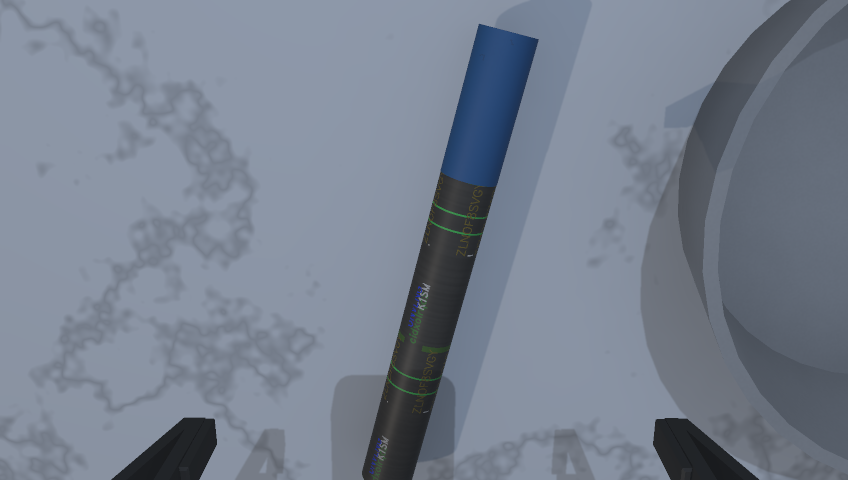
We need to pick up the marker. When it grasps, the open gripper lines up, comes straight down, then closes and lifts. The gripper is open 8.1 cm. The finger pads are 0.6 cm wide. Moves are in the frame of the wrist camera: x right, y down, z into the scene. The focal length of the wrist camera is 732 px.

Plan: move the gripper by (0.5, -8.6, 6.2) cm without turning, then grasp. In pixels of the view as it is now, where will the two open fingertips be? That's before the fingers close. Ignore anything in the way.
(298, 51) and (599, 50)

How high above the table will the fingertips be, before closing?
0.3 cm

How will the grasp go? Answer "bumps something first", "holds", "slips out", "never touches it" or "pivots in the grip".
holds

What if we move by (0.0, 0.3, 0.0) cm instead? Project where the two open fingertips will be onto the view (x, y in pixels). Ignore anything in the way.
(216, 448) and (653, 449)

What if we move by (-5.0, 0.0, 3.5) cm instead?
(45, 391) and (391, 391)

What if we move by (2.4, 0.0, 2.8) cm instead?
(358, 398) and (722, 398)

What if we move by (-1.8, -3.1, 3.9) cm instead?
(188, 257) and (526, 256)

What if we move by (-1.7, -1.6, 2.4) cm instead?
(170, 330) and (541, 330)

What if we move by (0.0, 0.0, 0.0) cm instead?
(217, 430) and (654, 431)

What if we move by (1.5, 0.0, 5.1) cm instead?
(329, 378) and (647, 379)

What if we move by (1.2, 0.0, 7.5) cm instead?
(332, 363) and (614, 363)
